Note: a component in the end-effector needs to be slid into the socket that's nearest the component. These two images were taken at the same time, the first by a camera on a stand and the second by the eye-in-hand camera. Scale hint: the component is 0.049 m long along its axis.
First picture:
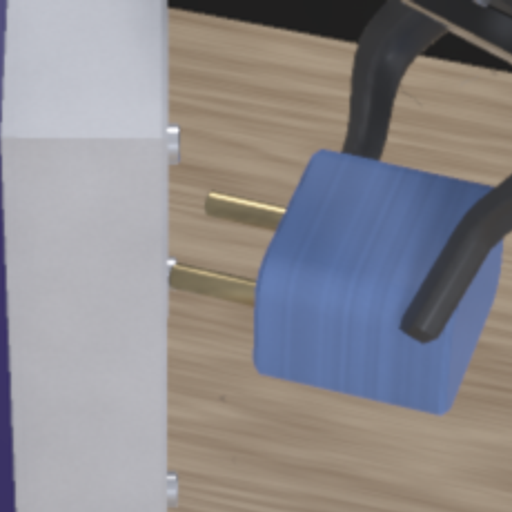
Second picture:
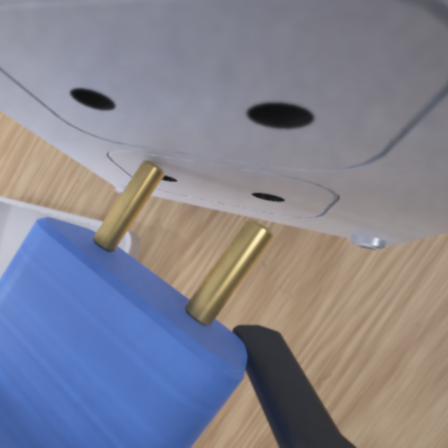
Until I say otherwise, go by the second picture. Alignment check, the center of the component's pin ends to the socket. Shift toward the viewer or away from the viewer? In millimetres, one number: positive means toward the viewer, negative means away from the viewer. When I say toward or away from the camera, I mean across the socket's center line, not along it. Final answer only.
-11.1
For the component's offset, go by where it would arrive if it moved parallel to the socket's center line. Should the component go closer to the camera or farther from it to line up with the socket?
Farther
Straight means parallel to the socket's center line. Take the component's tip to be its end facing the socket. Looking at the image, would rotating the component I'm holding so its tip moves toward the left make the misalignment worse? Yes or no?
No
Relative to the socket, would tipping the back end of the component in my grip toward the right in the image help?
Yes
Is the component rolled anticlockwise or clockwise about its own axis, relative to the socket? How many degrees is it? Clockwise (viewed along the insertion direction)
anticlockwise, 0.5°
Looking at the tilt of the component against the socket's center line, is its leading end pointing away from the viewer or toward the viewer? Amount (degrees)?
toward, 3.6°
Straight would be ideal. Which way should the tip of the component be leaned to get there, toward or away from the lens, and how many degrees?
Away from the lens, 3.6°
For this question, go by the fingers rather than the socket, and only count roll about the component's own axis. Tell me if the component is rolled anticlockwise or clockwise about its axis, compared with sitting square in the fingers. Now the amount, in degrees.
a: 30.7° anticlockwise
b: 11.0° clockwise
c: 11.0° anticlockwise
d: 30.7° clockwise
a
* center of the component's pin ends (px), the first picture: (189, 238)
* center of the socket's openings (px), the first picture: (166, 293)
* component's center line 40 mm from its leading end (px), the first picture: (423, 290)
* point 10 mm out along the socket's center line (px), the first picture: (227, 293)
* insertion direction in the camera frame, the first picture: [-1.00, 0.00, -0.05]
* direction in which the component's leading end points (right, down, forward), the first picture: [-0.96, -0.23, 0.17]
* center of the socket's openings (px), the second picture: (212, 186)
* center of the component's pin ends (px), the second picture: (203, 193)
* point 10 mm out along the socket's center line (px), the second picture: (197, 238)
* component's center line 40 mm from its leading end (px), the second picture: (68, 393)
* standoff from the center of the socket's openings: 3.7 mm
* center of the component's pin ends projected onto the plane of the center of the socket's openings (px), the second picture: (210, 170)
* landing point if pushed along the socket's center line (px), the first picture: (166, 238)
